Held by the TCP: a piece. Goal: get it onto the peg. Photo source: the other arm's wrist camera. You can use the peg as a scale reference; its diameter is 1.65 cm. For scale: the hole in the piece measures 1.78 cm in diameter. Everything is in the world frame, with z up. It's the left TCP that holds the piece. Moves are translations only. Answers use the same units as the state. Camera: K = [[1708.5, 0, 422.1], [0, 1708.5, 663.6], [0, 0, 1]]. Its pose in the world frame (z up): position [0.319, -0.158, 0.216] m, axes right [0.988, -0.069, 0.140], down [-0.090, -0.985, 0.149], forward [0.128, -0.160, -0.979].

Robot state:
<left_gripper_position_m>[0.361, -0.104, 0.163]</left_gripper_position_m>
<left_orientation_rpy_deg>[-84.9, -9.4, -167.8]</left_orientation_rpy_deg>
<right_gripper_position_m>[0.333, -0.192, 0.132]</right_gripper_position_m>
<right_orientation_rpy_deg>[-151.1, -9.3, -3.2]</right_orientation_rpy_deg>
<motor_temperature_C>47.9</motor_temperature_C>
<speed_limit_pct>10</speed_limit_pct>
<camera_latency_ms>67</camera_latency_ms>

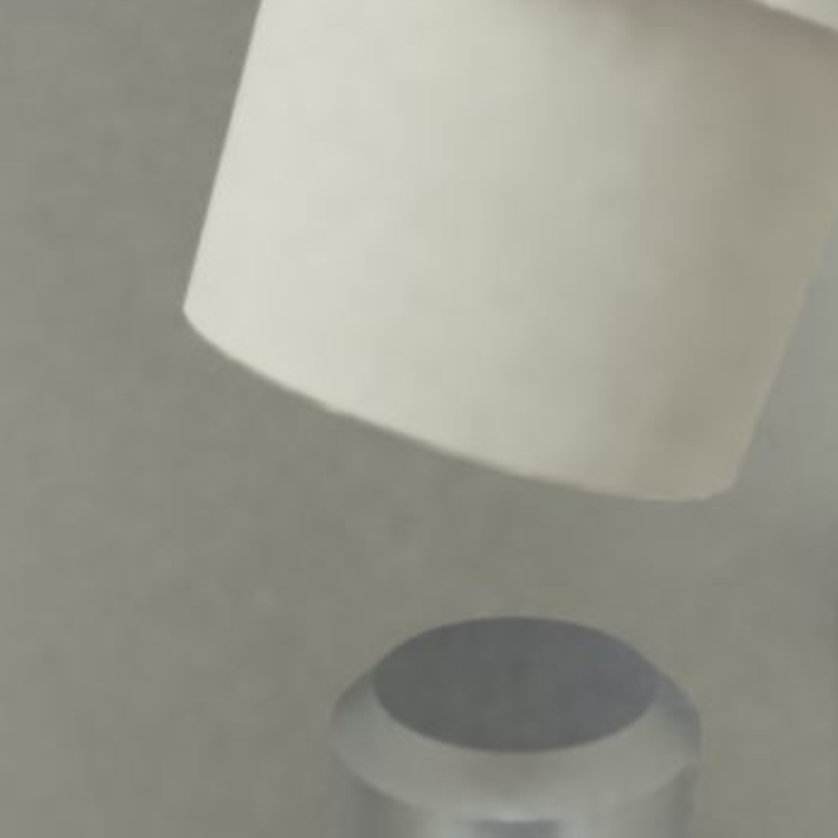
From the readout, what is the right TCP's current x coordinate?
0.333 m
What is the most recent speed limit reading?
10%
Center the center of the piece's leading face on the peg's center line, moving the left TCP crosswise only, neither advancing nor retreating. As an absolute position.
[0.363, -0.104, 0.162]
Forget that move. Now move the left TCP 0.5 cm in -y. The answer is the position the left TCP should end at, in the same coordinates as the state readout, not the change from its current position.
[0.361, -0.109, 0.163]
